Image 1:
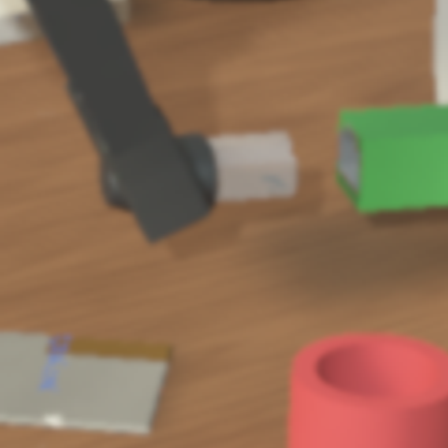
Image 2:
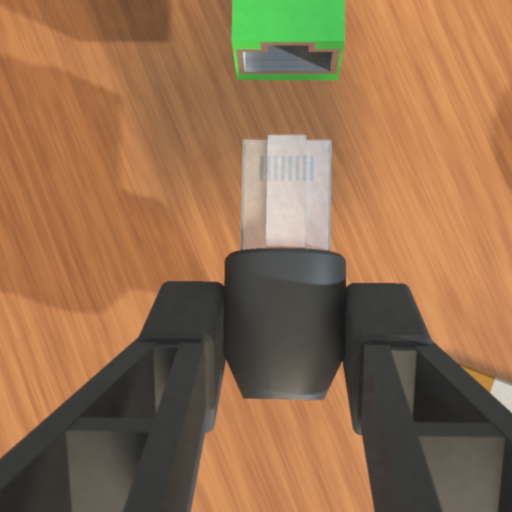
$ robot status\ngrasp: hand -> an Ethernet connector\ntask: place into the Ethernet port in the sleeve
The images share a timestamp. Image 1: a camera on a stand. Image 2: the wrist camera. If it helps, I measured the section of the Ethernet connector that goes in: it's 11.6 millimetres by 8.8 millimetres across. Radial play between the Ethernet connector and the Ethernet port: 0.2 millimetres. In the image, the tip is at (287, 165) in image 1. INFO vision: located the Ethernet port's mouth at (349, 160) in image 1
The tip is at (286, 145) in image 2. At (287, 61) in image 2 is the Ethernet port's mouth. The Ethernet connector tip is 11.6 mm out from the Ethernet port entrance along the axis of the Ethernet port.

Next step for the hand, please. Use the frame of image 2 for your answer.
It's lined up and straight, so slide it straight in.

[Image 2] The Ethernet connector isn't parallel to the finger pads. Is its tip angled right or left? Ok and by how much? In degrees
0°
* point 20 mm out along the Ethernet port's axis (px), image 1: (243, 168)
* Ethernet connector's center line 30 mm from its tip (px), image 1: (126, 178)
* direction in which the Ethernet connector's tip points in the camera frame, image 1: [0.96, -0.10, 0.26]
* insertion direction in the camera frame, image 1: [0.96, -0.09, 0.26]
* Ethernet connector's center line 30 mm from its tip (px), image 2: (283, 369)
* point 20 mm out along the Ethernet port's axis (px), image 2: (286, 206)
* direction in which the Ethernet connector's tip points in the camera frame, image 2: [0.02, -0.99, 0.10]
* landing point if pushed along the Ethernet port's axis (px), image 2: (287, 61)
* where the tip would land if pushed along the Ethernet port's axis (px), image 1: (349, 161)
